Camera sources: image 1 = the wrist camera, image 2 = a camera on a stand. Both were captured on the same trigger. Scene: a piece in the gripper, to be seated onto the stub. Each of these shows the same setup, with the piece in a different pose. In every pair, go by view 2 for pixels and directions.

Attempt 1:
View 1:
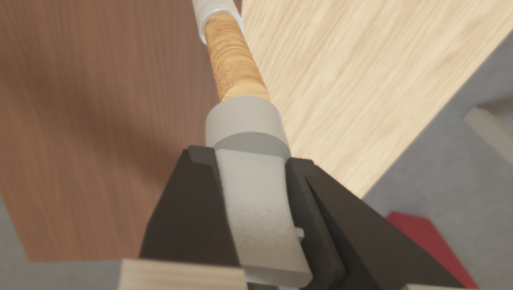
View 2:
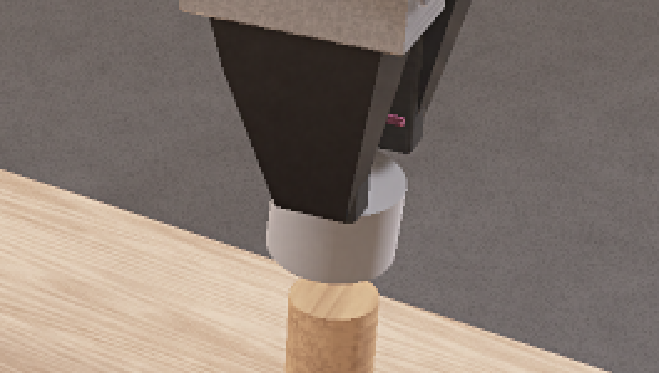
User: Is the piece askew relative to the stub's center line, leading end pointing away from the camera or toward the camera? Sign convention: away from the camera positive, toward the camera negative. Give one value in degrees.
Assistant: +5
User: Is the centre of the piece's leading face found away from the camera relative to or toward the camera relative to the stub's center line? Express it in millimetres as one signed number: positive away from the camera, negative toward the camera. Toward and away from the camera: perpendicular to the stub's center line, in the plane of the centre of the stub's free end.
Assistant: -2.9
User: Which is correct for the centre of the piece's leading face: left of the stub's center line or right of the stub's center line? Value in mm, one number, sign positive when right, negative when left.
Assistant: -1.2
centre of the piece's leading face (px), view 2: (330, 246)
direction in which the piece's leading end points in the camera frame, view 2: [-0.02, 0.78, 0.62]

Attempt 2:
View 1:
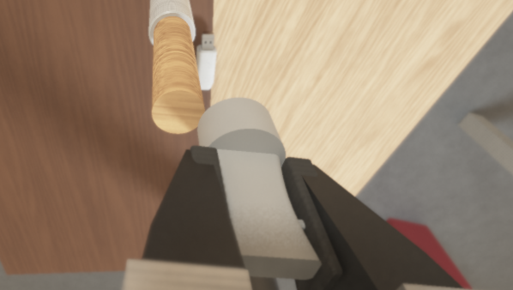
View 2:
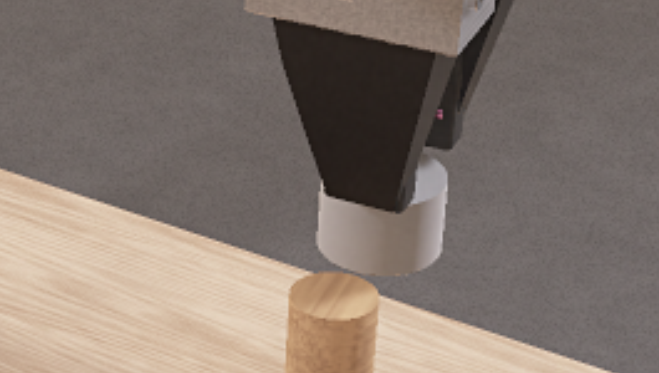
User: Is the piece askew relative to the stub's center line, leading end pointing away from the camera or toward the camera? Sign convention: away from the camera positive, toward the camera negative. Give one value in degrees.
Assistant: 0
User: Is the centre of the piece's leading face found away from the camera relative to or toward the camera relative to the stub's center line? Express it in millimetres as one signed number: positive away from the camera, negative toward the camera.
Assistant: +15.1
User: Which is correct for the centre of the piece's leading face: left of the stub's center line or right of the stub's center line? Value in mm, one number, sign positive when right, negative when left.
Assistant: +6.8
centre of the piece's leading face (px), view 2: (378, 244)
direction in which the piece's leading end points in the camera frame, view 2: [0.03, 0.84, 0.54]
